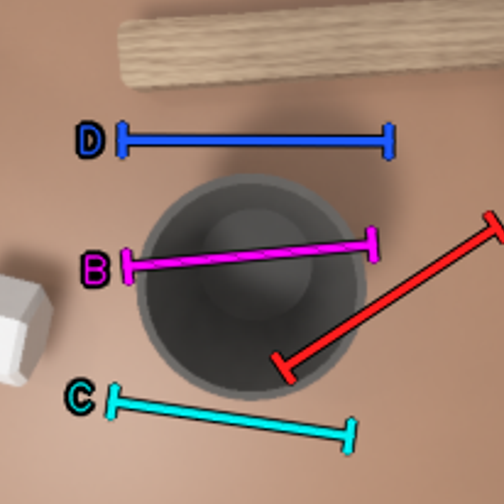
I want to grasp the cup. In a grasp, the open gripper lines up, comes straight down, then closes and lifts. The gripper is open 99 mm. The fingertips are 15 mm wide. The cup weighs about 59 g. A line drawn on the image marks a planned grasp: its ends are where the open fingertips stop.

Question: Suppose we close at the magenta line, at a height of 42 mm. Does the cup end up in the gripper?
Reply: Yes
